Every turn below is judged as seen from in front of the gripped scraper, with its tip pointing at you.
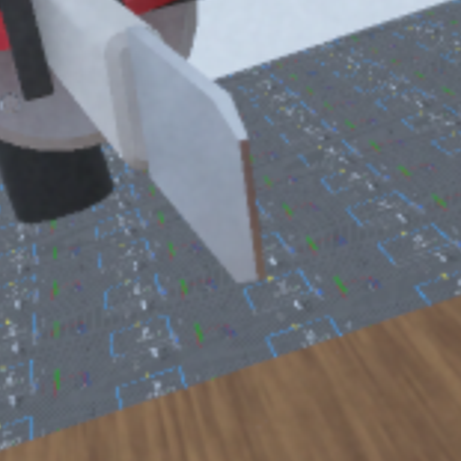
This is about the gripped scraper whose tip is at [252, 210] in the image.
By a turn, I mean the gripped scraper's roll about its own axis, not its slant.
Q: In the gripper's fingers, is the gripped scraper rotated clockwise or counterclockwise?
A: Clockwise
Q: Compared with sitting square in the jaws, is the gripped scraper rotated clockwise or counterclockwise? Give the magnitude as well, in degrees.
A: Clockwise, 3.6°
